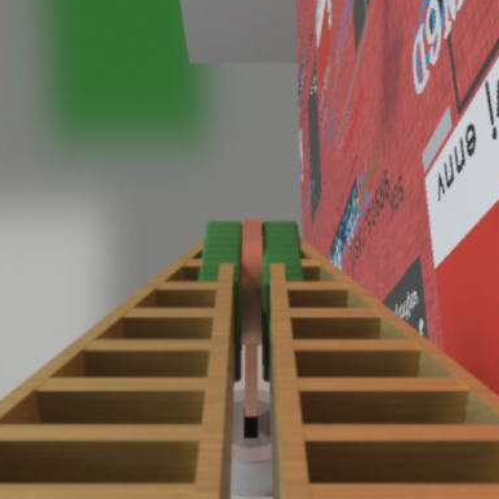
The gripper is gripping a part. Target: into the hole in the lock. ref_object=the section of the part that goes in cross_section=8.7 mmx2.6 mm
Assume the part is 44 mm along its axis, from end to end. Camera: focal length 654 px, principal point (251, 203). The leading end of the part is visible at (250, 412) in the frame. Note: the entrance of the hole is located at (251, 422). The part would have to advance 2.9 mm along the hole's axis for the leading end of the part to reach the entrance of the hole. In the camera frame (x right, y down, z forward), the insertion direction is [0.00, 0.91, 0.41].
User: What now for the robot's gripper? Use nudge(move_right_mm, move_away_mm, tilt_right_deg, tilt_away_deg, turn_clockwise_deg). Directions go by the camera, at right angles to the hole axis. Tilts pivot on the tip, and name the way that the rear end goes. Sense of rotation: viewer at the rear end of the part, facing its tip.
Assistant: nudge(0.0, 0.1, 0, 0, 0)
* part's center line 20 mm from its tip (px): (251, 335)
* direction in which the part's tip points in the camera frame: [-0.01, 0.91, 0.41]
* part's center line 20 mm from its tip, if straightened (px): (251, 334)
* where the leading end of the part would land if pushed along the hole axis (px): (250, 422)
